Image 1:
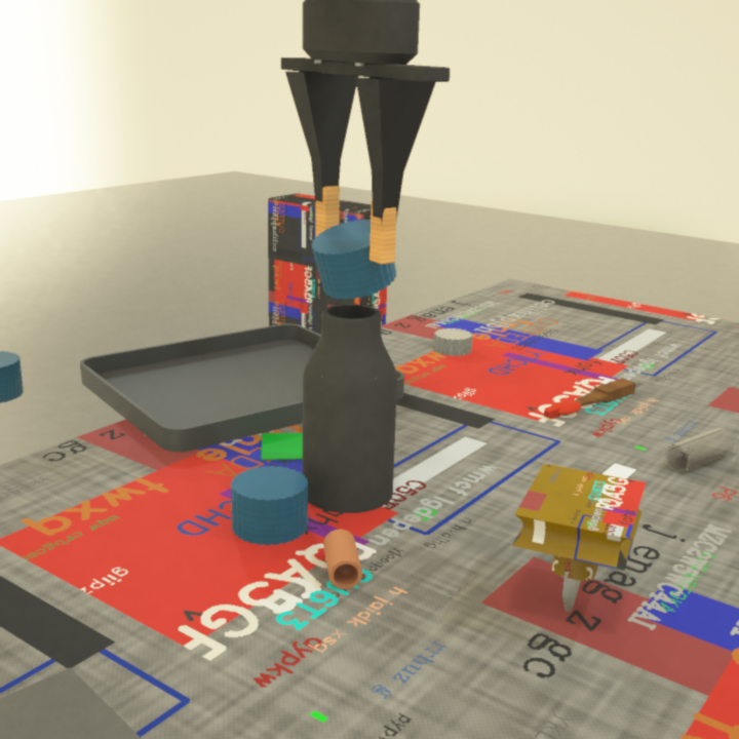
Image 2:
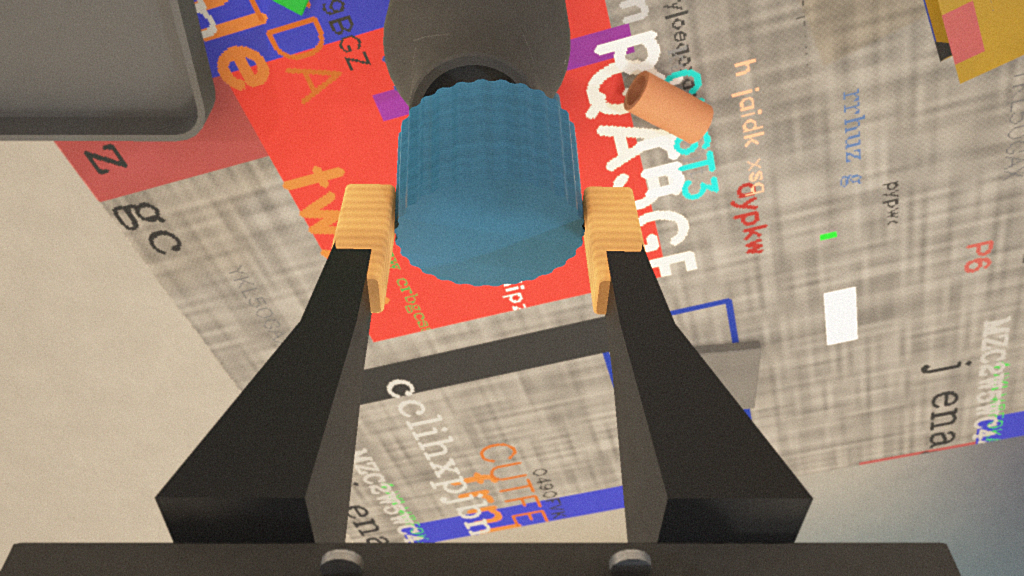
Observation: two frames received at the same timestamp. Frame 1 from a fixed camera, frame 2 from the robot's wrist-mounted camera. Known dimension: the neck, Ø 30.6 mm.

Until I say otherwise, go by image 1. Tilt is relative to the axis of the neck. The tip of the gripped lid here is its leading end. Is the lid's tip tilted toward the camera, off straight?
No.
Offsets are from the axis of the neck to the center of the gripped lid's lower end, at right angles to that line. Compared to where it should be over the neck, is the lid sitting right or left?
right
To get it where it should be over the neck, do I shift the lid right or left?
left
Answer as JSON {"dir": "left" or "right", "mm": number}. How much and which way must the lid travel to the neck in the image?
{"dir": "left", "mm": 4}
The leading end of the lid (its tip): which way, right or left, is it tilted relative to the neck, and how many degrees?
Right, 14°
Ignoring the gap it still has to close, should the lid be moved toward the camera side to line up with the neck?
No
